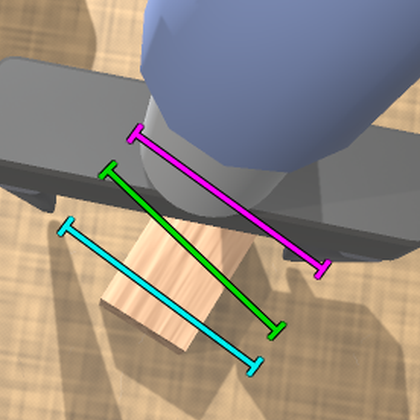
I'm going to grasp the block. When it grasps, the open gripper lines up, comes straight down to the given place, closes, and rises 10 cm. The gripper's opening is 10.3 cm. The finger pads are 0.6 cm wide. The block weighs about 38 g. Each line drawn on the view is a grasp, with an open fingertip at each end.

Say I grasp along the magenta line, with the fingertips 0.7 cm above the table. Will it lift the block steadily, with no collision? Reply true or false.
false
